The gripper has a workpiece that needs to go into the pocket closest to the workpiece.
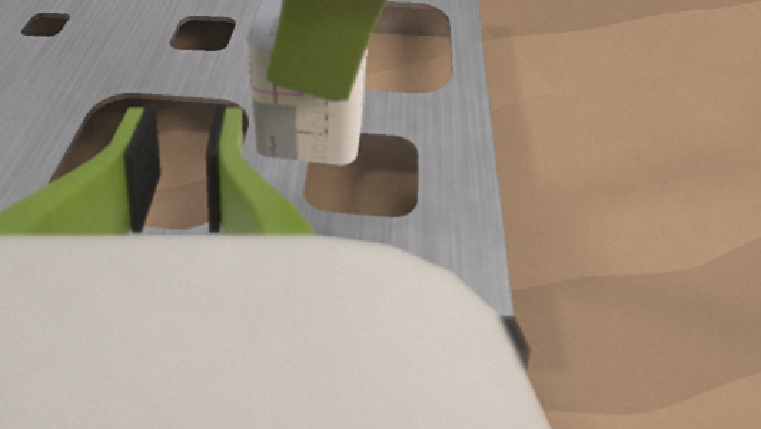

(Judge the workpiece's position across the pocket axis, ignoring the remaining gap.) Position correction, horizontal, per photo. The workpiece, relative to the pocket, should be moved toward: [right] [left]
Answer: Right
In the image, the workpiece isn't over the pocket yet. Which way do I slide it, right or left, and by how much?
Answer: Right, 12.6 mm
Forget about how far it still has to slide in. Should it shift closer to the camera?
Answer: No
